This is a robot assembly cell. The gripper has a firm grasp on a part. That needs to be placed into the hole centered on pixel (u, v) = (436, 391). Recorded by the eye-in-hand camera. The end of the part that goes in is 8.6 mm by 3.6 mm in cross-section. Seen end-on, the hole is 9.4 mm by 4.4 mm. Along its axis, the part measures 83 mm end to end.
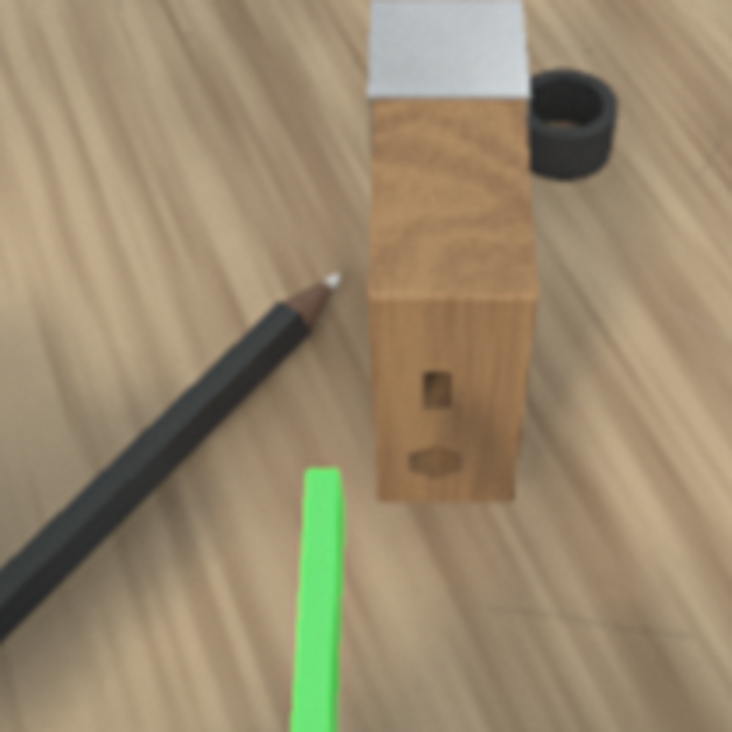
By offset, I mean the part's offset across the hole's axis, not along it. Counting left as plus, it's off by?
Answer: 13.8 mm
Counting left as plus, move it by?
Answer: -13.8 mm
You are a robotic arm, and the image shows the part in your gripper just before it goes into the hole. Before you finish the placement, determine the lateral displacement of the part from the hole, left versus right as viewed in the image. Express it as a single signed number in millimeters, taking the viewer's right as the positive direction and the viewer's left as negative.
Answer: -13.8 mm
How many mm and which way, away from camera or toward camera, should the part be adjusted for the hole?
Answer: 27.5 mm away from the camera.
